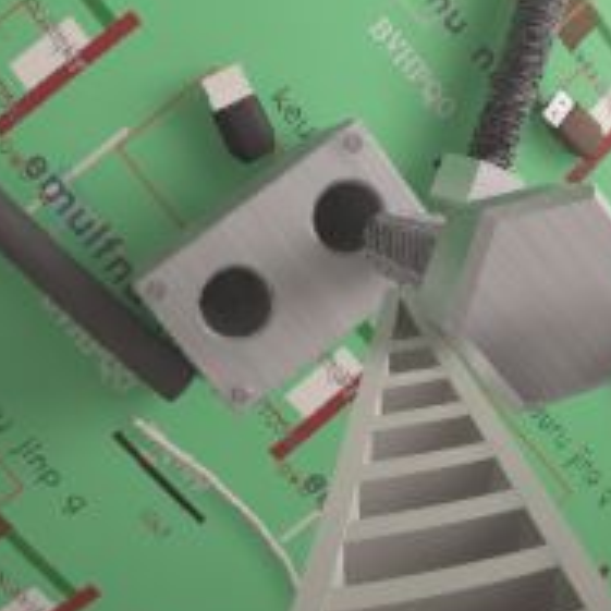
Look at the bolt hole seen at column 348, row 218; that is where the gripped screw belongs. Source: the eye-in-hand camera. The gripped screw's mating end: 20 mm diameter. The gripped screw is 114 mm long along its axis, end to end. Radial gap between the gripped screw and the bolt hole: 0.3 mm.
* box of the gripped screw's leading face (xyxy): [363, 211, 424, 272]
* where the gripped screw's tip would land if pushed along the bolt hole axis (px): (391, 241)
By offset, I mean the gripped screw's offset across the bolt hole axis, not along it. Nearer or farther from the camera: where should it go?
nearer
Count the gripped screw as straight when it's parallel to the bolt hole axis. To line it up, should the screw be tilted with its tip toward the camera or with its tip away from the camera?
Tilt it 4° with its tip toward the camera.
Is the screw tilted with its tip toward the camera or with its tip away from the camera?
It's tilted 4° with its tip away from the camera.
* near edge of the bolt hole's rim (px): (314, 210)
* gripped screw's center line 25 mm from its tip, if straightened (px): (422, 249)
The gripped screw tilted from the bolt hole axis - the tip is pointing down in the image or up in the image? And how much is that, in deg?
1 deg up
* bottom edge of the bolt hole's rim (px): (340, 252)
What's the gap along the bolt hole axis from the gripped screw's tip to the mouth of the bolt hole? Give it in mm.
Unclear from nearly end-on: about 0 to 5 mm. A side view would settle it.
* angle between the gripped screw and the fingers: 19 deg
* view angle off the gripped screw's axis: 13 deg
